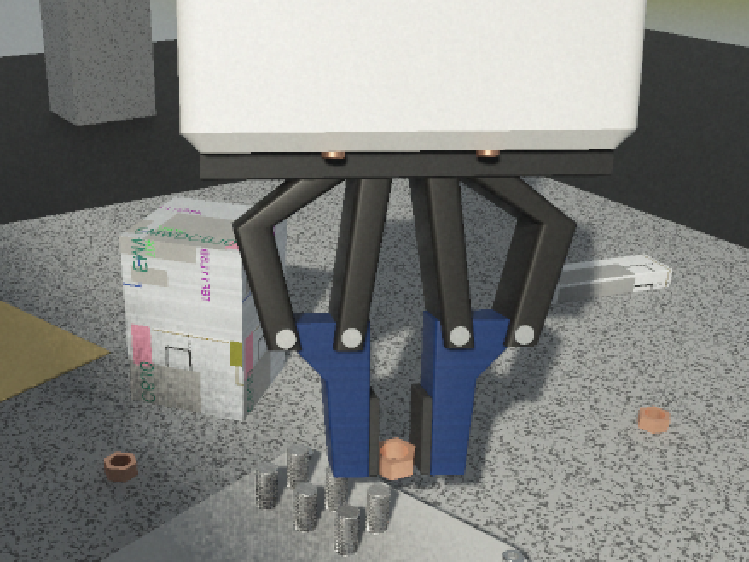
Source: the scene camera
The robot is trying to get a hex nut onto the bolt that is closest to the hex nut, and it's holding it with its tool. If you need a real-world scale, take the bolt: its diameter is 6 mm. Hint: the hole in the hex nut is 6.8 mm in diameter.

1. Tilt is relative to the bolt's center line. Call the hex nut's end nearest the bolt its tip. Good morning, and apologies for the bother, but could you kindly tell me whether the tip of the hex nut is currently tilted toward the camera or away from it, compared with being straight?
Away

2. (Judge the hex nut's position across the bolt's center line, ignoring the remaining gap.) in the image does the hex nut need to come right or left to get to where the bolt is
left

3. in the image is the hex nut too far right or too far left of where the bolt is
too far right
